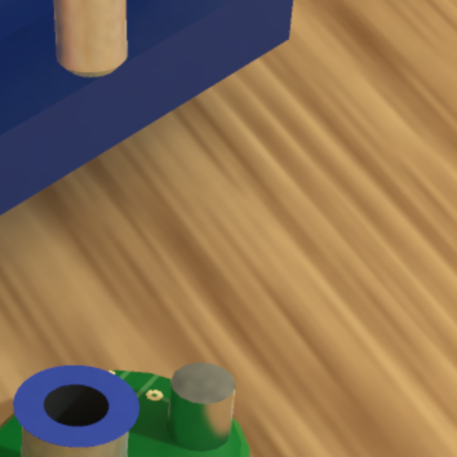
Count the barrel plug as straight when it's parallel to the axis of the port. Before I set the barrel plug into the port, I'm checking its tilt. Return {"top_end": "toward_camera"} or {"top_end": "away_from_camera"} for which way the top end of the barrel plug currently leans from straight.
{"top_end": "away_from_camera"}
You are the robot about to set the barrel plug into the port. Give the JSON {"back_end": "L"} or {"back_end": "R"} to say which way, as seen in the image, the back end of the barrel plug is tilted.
{"back_end": "L"}
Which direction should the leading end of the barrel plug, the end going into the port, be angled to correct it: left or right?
left
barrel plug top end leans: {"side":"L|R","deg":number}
{"side":"L","deg":4}
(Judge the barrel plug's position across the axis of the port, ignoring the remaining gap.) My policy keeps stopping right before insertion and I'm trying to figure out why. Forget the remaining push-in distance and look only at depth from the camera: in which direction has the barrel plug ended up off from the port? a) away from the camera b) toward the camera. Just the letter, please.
b
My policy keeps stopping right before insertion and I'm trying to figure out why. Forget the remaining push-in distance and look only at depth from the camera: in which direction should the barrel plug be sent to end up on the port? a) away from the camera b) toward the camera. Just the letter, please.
a
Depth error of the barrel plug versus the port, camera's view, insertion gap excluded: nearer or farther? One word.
nearer
